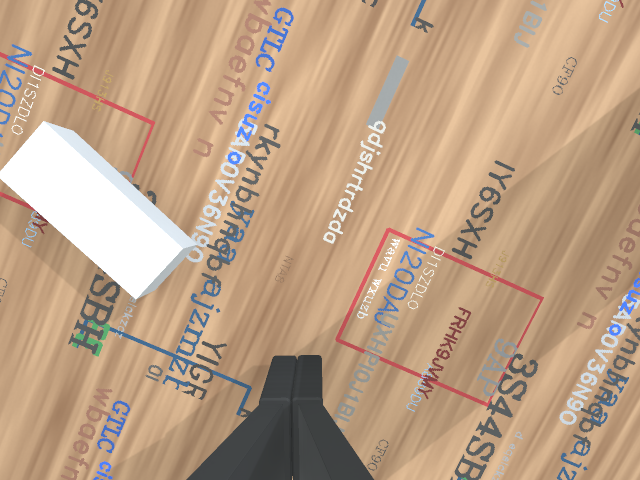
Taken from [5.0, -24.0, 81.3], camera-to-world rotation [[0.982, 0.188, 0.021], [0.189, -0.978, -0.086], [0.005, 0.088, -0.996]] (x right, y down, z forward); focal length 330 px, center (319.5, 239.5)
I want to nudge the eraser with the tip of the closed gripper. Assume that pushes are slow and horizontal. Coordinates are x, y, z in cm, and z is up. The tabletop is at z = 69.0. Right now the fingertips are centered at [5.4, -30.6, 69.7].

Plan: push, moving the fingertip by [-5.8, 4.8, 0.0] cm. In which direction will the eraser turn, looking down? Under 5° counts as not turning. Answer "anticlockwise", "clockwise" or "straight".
anticlockwise
